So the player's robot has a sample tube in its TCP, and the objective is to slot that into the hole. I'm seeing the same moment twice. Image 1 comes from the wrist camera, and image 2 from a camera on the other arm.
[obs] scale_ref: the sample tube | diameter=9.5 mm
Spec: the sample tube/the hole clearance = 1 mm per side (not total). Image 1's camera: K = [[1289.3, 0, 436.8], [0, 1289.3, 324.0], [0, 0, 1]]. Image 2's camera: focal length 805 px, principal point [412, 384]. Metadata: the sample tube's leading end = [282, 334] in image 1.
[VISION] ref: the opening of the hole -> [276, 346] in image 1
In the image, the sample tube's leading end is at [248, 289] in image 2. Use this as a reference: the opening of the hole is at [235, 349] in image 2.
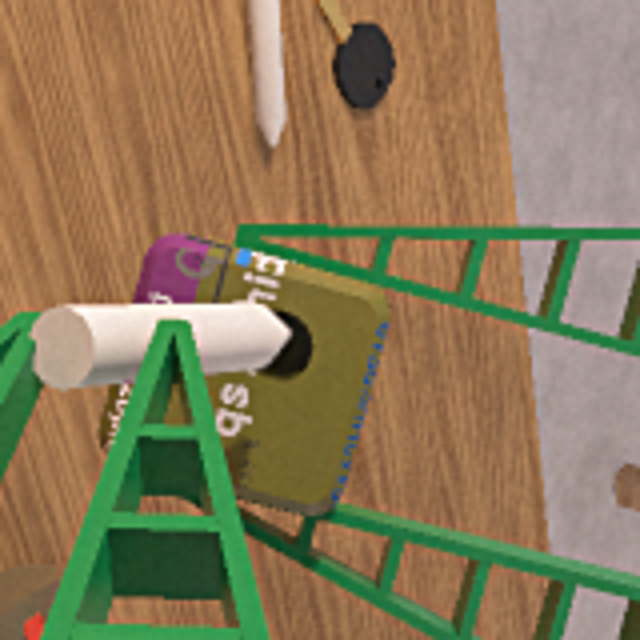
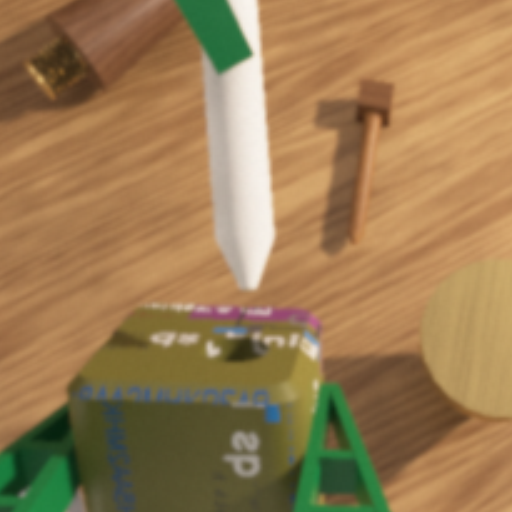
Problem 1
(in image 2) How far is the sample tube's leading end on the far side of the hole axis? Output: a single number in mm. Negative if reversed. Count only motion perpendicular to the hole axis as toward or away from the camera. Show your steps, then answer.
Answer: Tip at [248, 289], hole at [235, 349]
Gap along the axis ≈ 11.4 mm
Pushed straight in, it lands at [251, 352]
Its miss has a component of 3.9 px nearer to the camera
Scale that way ≈ 2.22 px/mm
Offset = 3.9 / 2.22 = 1.8 mm
Answer: -1.8
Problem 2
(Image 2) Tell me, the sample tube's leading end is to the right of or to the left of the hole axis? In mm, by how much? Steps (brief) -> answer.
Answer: Tip at [248, 289], hole at [235, 349]
Gap along the axis ≈ 11.4 mm
Pushed straight in, it lands at [251, 352]
Its miss has a component of 15.9 px to the right
Scale that way ≈ 5.87 px/mm
Offset = 15.9 / 5.87 = 2.7 mm
Answer: right, 2.7 mm
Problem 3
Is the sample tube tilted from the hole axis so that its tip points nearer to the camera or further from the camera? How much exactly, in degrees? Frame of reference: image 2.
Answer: nearer, 27°
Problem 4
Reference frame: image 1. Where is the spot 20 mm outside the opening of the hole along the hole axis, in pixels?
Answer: [264, 355]
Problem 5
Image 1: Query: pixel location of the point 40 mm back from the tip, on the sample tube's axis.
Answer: [111, 344]
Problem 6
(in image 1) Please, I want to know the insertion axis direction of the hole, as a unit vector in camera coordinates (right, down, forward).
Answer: [-0.04, -0.04, 1.00]
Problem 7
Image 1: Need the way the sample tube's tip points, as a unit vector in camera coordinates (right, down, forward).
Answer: [0.41, -0.03, 0.91]
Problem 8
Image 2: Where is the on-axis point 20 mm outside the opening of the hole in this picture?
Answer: [229, 236]
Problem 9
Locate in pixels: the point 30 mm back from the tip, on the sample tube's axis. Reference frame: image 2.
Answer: [235, 111]
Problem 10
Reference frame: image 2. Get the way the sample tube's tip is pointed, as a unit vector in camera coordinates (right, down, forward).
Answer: [0.08, 1.00, -0.01]
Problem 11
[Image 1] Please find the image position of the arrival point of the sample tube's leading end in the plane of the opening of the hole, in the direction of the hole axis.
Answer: [288, 330]
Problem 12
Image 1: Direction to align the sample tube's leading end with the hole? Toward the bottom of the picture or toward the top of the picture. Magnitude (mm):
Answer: down, 2.6 mm
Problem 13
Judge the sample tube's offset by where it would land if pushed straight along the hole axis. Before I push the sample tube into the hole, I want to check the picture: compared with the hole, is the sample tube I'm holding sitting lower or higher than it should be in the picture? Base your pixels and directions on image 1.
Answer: higher
